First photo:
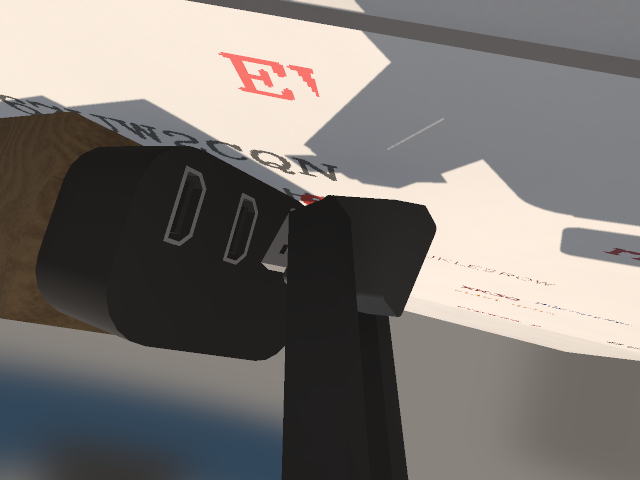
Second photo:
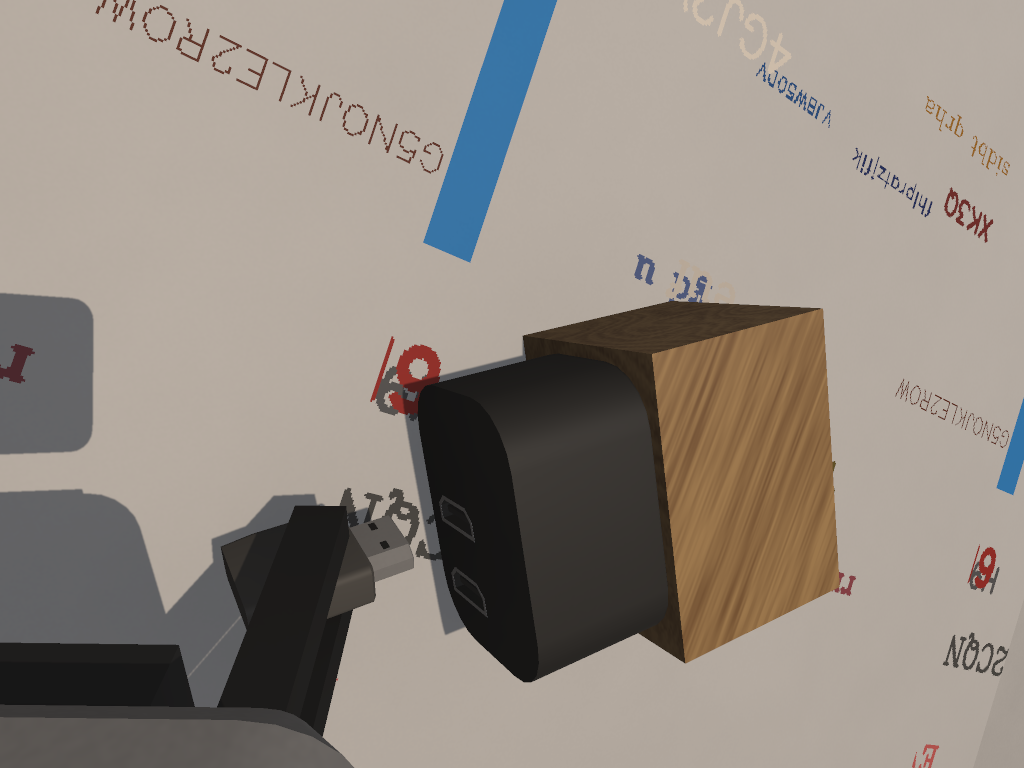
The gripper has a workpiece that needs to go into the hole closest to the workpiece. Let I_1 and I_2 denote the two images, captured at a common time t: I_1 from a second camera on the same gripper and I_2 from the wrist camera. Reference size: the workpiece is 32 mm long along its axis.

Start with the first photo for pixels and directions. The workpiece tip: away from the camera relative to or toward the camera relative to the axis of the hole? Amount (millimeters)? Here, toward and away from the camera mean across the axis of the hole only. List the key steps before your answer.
The first photo: tip at (281, 240), hole at (242, 230)
The second photo: tip at (399, 537), hole at (455, 516)
Let g be the gap along the axis, d the offset away from the first photo's camera, and s the offset downward in the first photo
s ≈ 1.0 mm
In the first photo it looks 8.4 mm out along the axis: 0.68 g + 0.73 d = 8.4
In the second photo it looks 11.6 mm out along the axis: 0.94 g - 0.07 d - 0.33 s = 11.6
Solving: g = 12.7 mm, d = -0.3 mm
Answer: Toward, 0.3 mm
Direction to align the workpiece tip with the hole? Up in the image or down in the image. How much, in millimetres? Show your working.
Tip at (281, 240), hole at (242, 230)
Gap along the axis ≈ 12.7 mm
Pushed straight in, it lands at (240, 234)
Its miss has a component of 4.5 px down in the image
Scale that way ≈ 4.36 px/mm
Offset = 4.5 / 4.36 = 1.0 mm
Answer: Up, 1.0 mm
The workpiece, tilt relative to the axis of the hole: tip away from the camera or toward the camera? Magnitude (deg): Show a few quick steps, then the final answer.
If it were straight, the workpiece would be seen about 47° from end-on
It's seen about 47° from end-on
Its back end leans 47 - 47 = 0°
Answer: 0°
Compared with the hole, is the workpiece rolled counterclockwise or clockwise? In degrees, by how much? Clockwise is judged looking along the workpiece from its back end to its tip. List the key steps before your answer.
Across its tip, its midline runs from (266, 268) to (295, 214)
Matched to the hole, that would run from (272, 272) to (289, 209)
So it's rolled about 19° clockwise
Answer: Clockwise, 19°
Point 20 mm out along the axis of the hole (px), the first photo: (308, 239)
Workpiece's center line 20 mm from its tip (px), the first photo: (357, 252)
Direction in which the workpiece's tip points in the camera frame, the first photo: [-0.78, -0.11, 0.62]
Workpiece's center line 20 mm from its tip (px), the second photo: (299, 571)
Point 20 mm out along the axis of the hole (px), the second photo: (362, 547)
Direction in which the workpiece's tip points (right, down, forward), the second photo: [0.87, -0.23, 0.44]
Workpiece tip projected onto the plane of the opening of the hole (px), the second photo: (457, 518)
